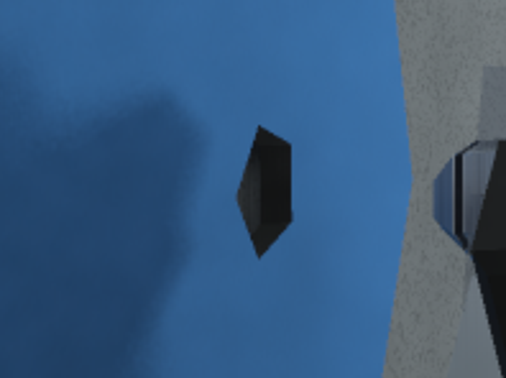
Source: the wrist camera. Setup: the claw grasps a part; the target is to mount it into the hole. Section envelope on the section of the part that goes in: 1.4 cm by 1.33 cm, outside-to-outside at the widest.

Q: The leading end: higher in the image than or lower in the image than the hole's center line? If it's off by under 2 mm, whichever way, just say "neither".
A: lower
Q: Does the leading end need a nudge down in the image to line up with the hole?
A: no
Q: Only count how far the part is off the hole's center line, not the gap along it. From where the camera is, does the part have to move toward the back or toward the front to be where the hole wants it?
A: back
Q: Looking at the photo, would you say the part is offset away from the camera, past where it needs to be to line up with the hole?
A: No
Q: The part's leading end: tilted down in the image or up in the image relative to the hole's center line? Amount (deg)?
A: 2° down
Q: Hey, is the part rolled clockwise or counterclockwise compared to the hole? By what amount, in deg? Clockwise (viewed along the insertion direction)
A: 24° counterclockwise
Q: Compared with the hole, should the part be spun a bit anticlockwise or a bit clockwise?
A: clockwise
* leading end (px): (440, 200)
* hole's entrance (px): (268, 189)
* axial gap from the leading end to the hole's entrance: 24.4 mm
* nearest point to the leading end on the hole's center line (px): (455, 177)
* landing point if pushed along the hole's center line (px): (244, 212)
